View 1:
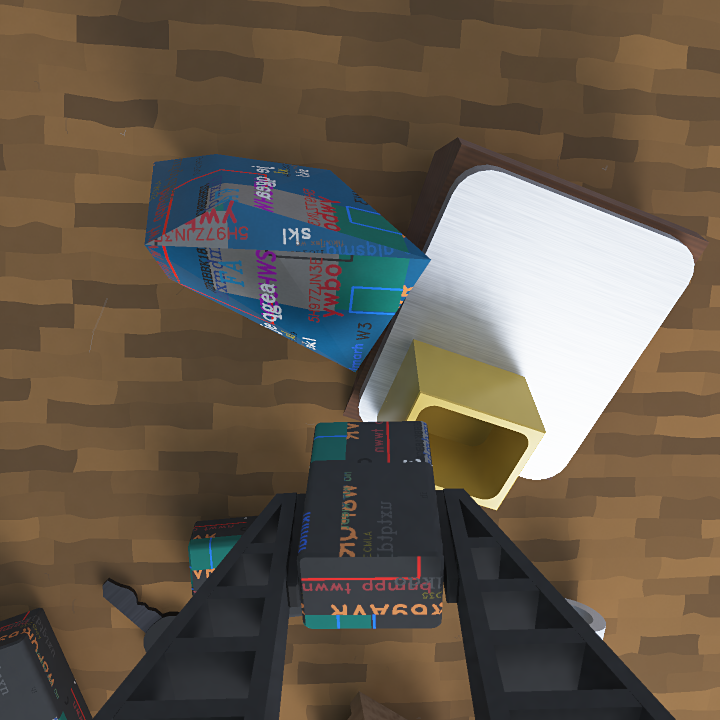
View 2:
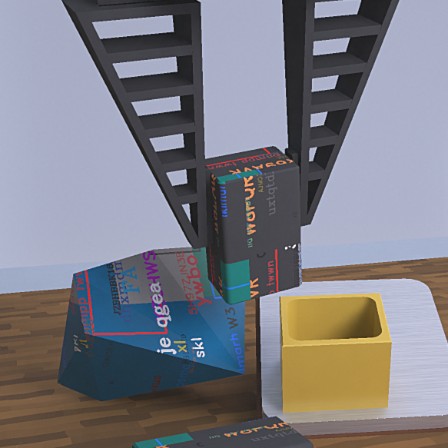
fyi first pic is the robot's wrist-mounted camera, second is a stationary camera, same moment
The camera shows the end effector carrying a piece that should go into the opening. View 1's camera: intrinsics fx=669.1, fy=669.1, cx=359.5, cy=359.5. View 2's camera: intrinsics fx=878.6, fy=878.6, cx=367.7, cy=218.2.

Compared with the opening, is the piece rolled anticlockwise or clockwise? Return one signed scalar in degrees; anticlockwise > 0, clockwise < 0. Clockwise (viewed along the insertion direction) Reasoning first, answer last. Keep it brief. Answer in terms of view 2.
Across its leading end, its midline runs from [218, 291] to [289, 273]
Matched to the opening, that would run from [216, 284] to [293, 280]
So it's rolled about 22° anticlockwise
So: 22
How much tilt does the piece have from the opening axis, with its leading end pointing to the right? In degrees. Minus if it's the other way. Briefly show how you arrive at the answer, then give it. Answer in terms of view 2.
Leading end at [254, 282]
30 mm back along its center line: [251, 209]
If it were straight, that would be at [252, 210]
The difference has a component of 1.7 px to the left
At about 2.86 px/mm, that's 1.7 / 2.86 = 0.6 mm
Its back end leans asin(0.6 / 30) = 1° that way, so its leading end points to the right
So: 1
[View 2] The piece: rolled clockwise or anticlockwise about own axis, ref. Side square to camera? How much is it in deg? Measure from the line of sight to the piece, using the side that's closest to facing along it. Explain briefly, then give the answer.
Across its leading end, its midline runs from [218, 291] to [289, 273]
Square to the camera, that would run from [216, 284] to [293, 279]
So it's rolled about 21° anticlockwise
So: Anticlockwise, 21°
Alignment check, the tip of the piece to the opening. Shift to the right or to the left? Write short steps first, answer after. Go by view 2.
Leading end at [254, 282], opening at [333, 317]
Gap along the axis ≈ 15.8 mm
Pushed straight in, it lands at [256, 317]
Its miss has a component of 77.5 px to the left
Scale that way ≈ 2.66 px/mm
Offset = 77.5 / 2.66 = 29.1 mm
So: Right
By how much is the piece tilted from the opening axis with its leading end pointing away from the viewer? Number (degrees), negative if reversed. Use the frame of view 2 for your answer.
-1
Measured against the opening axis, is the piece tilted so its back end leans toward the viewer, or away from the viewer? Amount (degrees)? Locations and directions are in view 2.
Away, 1°
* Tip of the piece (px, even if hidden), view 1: [371, 454]
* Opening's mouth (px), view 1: [460, 454]
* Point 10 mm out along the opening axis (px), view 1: [464, 476]
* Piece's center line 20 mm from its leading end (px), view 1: [371, 503]
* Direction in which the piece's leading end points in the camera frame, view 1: [0.02, -0.47, 0.88]
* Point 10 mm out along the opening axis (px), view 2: [334, 295]
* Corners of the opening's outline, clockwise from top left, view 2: [286, 299], [374, 296], [383, 337], [289, 341]
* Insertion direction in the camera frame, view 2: [-0.04, 0.88, 0.48]
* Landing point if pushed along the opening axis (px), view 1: [371, 420]
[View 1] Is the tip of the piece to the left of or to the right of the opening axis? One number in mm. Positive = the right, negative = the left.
-24.8
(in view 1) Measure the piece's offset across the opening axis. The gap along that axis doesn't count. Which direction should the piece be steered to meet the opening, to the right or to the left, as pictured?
It should be steered to the right.
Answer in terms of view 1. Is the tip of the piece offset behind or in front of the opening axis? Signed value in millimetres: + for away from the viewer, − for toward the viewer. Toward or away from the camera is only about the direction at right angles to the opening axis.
-15.5
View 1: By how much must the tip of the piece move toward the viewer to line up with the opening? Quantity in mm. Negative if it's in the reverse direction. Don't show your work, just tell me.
-15.5
